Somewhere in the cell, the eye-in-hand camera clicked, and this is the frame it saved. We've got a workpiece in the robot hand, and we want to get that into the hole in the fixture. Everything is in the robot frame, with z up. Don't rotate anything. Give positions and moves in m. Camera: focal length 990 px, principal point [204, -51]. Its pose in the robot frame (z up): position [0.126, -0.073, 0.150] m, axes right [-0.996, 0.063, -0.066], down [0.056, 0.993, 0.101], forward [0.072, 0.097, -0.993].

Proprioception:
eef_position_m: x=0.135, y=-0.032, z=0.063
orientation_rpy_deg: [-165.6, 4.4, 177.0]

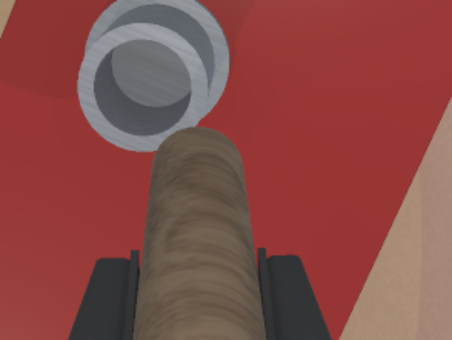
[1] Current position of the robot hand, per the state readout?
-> x=0.135, y=-0.032, z=0.063

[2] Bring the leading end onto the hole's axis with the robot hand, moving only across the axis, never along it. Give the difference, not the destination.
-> x=0.007, y=-0.008, z=0.000
